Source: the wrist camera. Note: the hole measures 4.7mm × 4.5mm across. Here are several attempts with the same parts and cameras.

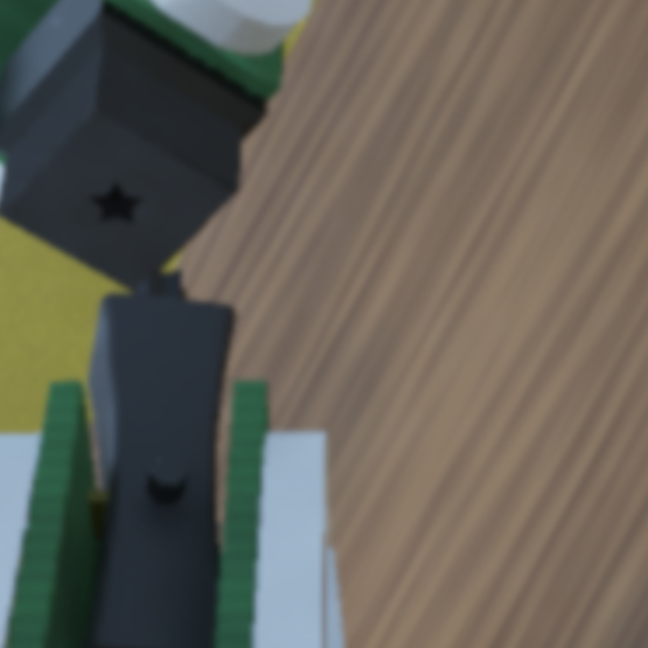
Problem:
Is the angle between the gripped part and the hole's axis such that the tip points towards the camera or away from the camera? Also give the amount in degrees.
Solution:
1° towards
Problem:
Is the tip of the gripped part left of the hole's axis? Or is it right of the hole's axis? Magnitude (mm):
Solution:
4.4 mm right
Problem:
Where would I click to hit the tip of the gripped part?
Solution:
(162, 282)

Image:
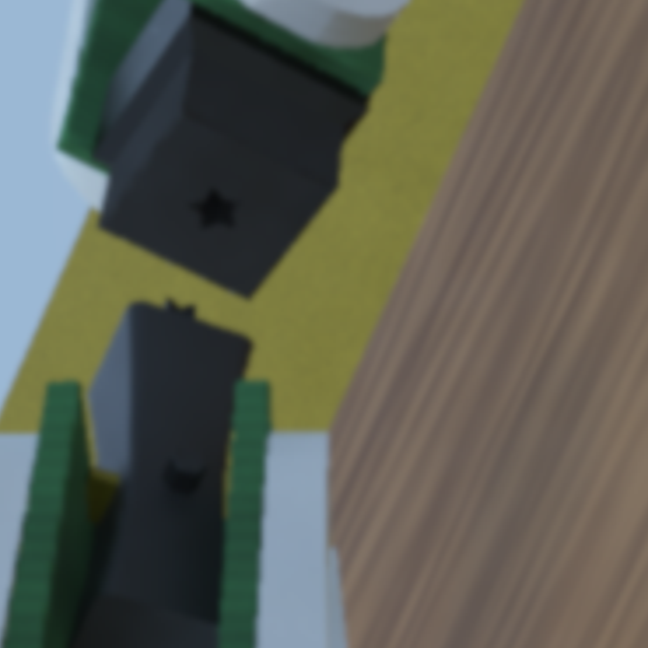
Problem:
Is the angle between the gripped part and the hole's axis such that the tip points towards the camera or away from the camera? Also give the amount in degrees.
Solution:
8° away
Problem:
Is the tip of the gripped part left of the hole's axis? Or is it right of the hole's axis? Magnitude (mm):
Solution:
1.9 mm left
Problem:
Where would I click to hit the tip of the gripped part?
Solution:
(174, 316)

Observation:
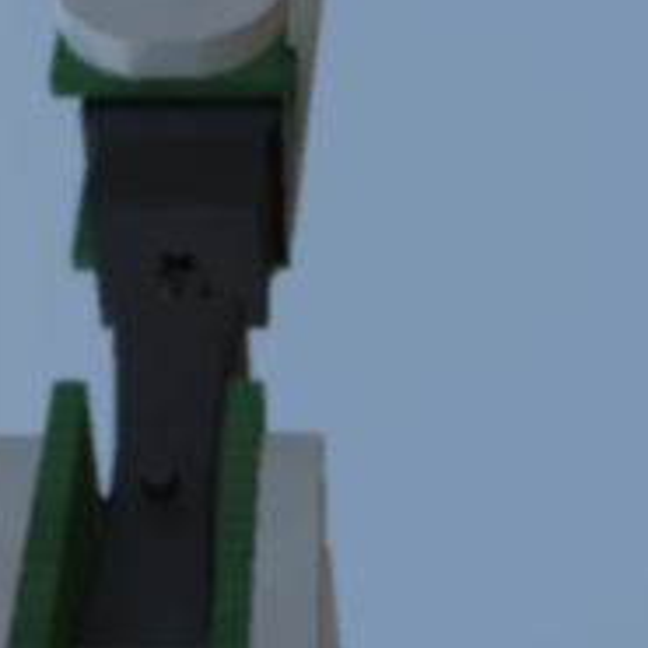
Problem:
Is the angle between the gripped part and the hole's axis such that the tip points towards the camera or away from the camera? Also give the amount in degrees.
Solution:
0°
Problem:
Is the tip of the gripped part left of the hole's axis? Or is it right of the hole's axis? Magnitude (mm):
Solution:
0.8 mm right
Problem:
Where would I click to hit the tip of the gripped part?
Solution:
(188, 283)

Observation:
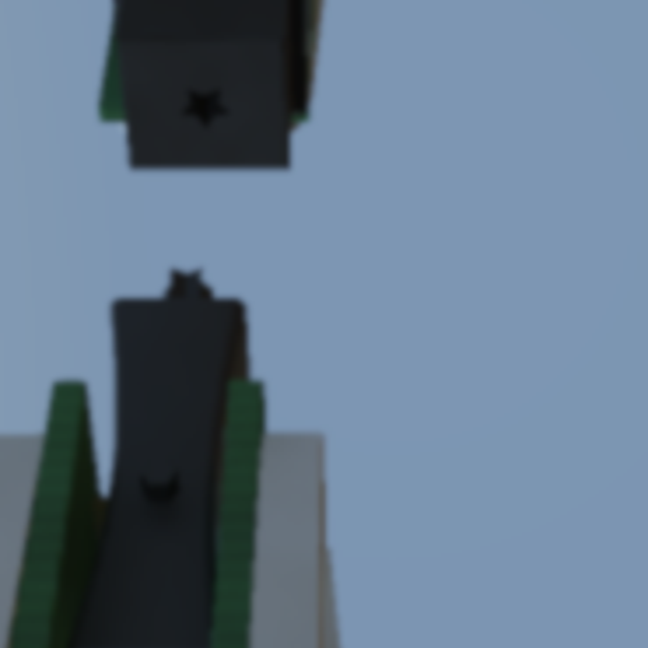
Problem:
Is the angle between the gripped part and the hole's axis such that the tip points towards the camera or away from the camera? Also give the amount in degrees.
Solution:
0°
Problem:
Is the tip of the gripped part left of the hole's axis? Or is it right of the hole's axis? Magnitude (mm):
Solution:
0.0 mm
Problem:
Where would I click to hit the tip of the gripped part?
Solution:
(188, 283)

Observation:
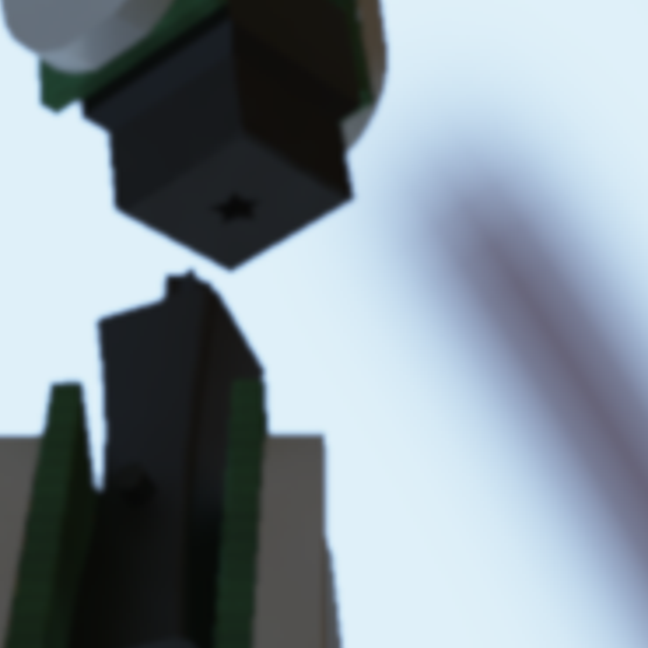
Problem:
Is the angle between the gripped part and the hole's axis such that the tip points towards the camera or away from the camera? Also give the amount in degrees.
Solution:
15° away
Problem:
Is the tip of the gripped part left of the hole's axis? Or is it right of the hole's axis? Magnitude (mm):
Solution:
4.7 mm left
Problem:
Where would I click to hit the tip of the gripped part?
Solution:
(187, 283)

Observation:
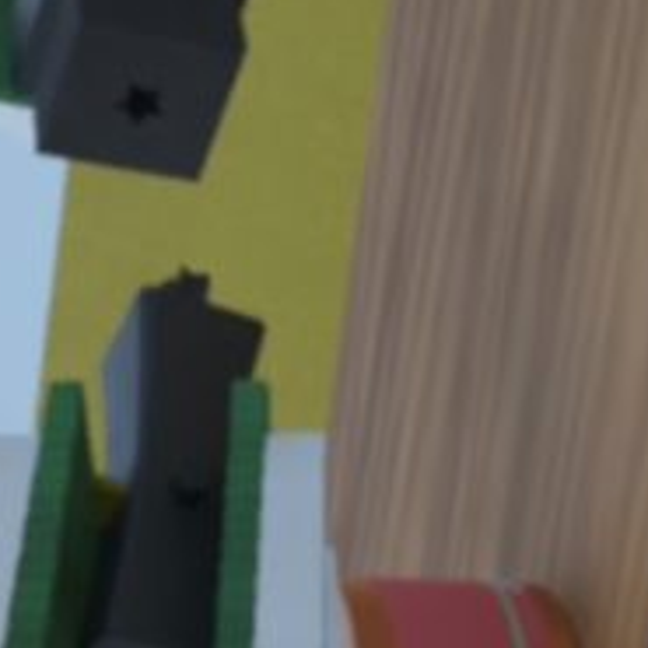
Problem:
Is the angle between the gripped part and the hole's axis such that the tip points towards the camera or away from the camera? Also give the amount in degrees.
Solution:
0°
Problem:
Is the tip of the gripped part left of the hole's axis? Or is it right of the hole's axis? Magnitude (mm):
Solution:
2.1 mm right
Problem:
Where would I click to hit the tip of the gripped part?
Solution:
(188, 283)

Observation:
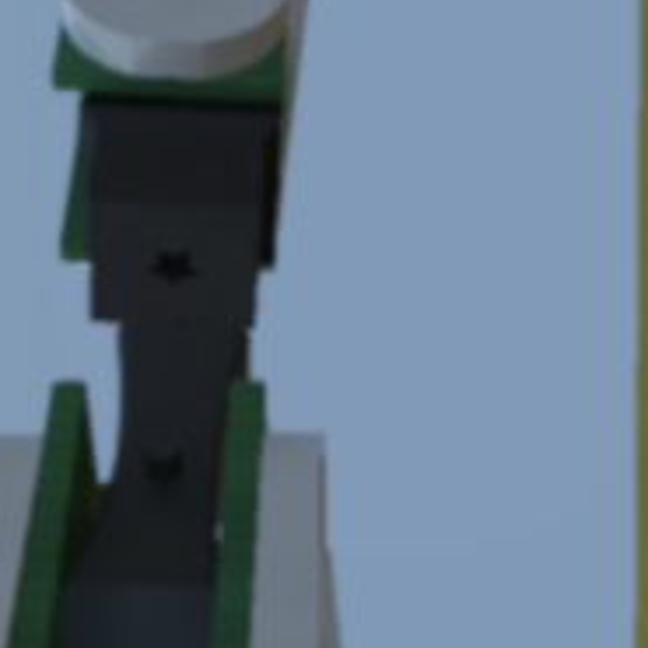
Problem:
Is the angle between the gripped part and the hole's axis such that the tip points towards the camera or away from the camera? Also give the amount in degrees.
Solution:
14° away
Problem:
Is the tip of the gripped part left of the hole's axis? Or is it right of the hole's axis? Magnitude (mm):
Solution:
2.0 mm right
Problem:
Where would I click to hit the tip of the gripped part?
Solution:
(190, 335)

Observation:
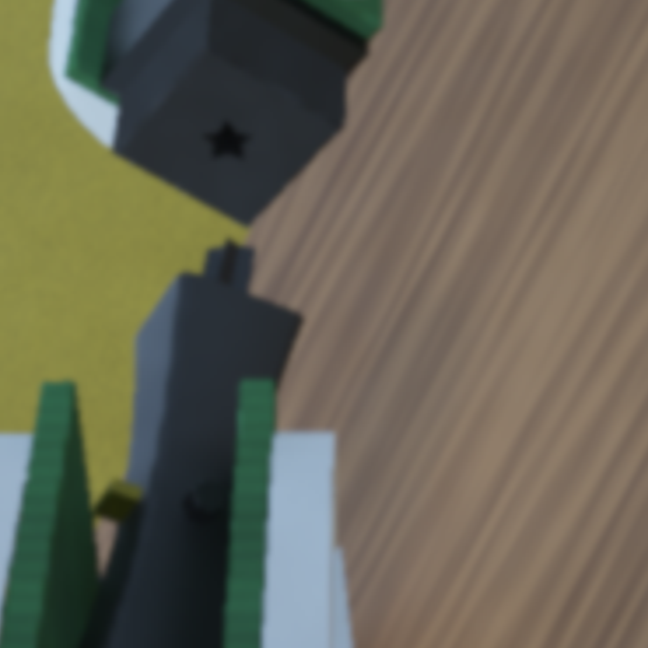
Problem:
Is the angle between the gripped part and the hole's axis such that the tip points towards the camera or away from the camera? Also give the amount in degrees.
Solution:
10° towards
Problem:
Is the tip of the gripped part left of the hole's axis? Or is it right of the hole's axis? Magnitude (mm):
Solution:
1.2 mm right
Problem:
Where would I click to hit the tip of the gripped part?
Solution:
(233, 252)
